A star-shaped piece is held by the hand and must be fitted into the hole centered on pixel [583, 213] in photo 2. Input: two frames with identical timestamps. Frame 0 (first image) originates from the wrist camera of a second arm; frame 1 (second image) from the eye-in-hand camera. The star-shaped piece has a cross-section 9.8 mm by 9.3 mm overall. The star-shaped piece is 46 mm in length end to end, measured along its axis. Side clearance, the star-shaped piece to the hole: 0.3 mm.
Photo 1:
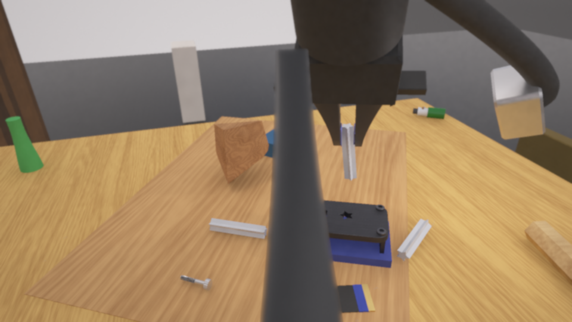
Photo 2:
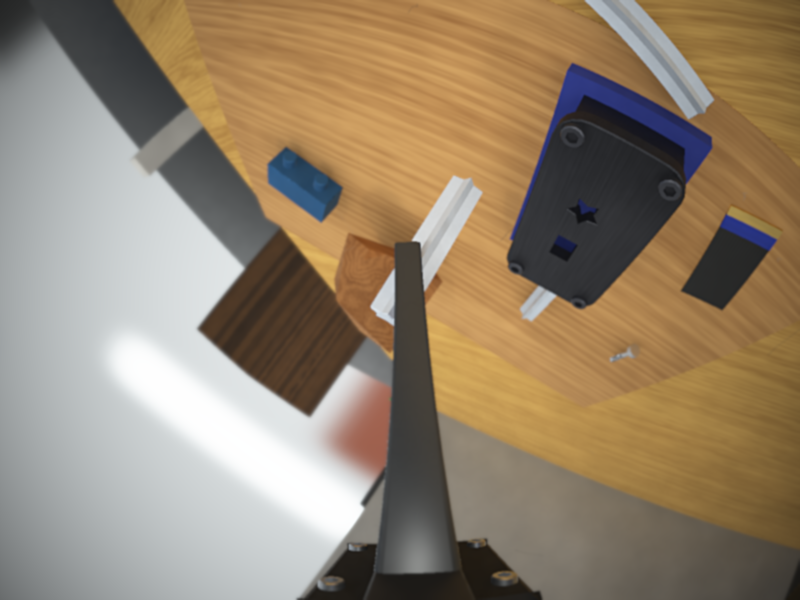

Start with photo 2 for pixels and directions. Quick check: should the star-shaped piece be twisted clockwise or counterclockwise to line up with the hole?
clockwise
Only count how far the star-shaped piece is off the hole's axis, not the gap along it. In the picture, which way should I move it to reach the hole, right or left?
right
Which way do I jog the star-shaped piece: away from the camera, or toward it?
toward
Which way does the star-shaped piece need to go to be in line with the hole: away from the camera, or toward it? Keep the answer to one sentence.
It needs to go toward the camera.
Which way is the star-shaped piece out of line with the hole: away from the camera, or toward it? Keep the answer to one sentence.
It is out of line away from the camera.
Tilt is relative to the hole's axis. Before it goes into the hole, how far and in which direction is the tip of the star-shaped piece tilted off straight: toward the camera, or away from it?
7° toward the camera
